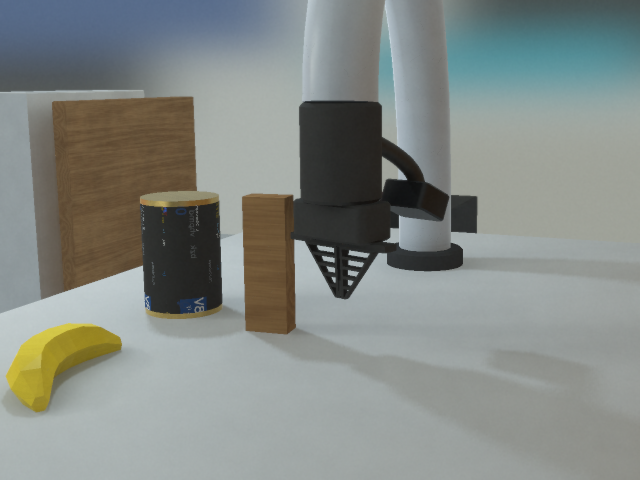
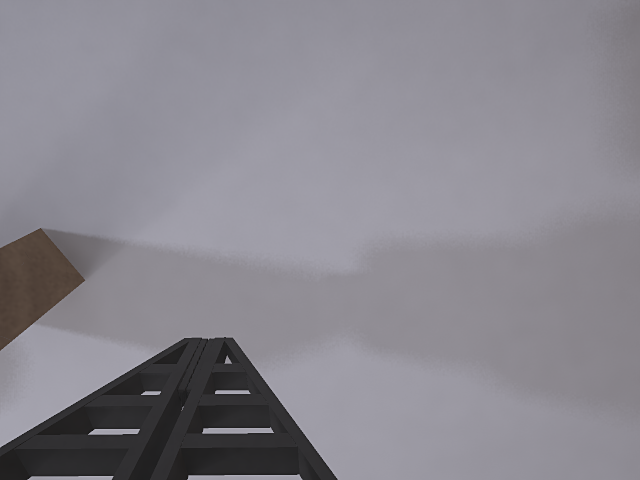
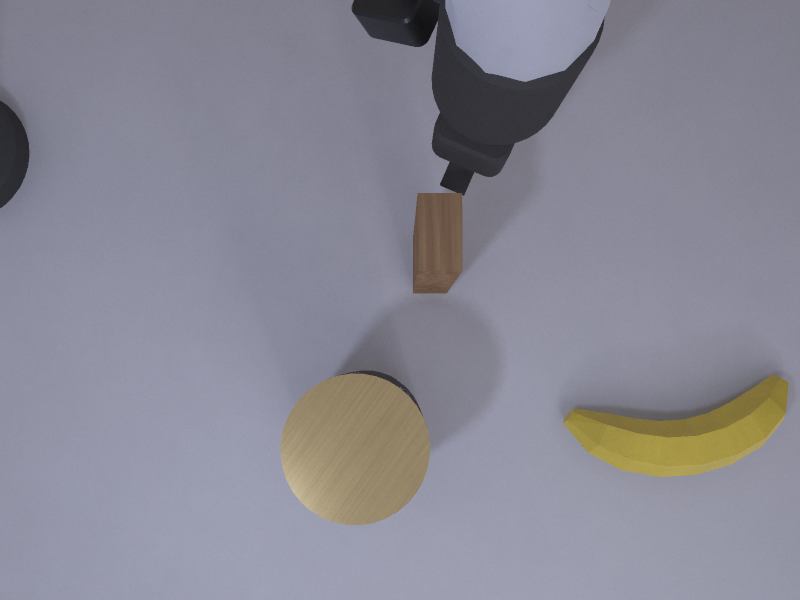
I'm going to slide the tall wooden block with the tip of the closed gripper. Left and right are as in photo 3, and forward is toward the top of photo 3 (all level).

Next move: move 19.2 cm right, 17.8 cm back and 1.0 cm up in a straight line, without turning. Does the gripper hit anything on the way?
No
